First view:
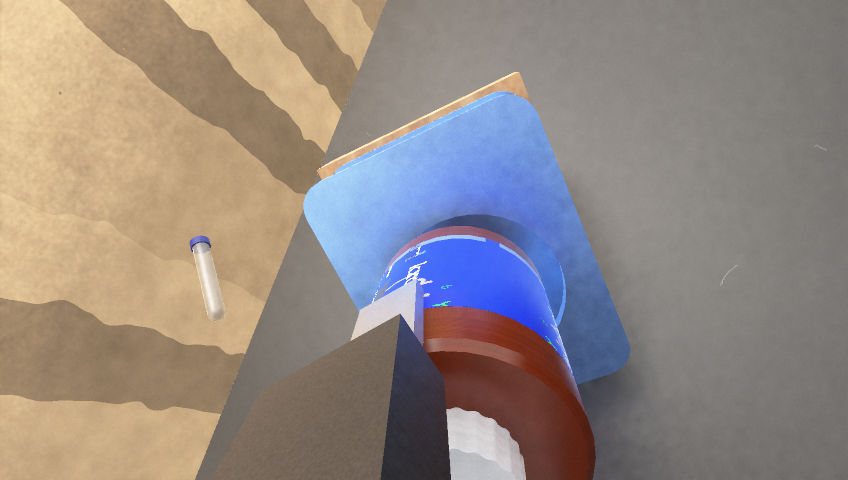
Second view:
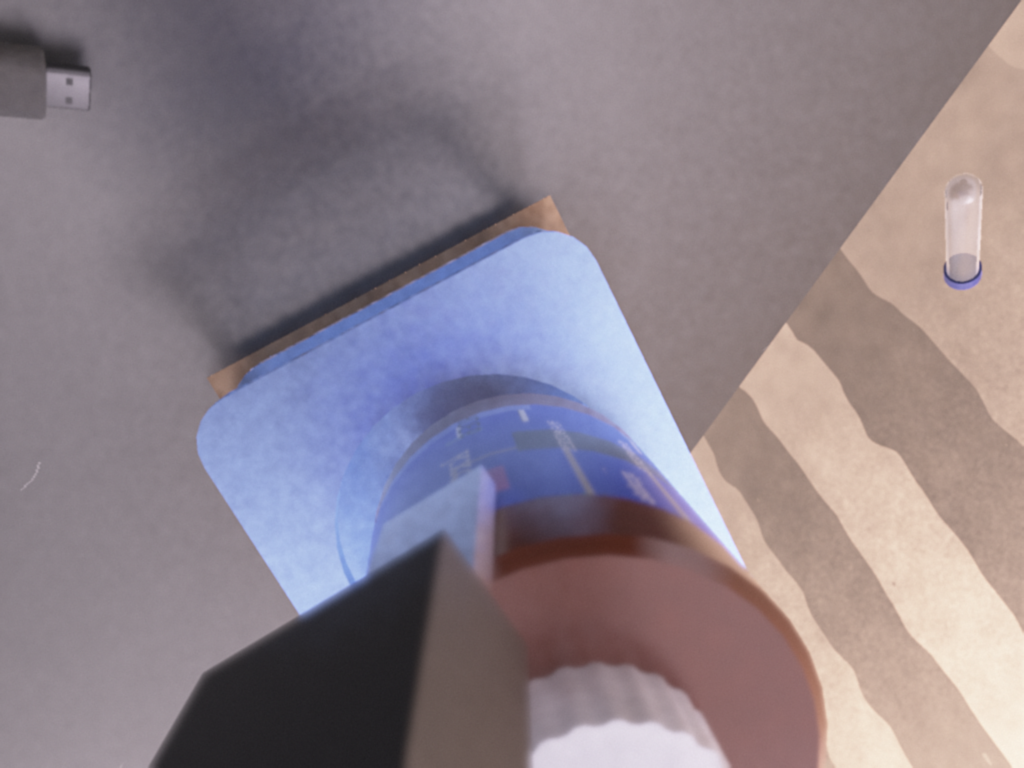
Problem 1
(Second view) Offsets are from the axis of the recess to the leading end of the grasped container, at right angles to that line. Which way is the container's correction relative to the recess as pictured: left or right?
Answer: Left
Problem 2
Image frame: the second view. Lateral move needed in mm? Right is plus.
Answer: -6 mm
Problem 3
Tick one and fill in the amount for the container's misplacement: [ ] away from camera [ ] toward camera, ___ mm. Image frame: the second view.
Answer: Away from camera, 2 mm
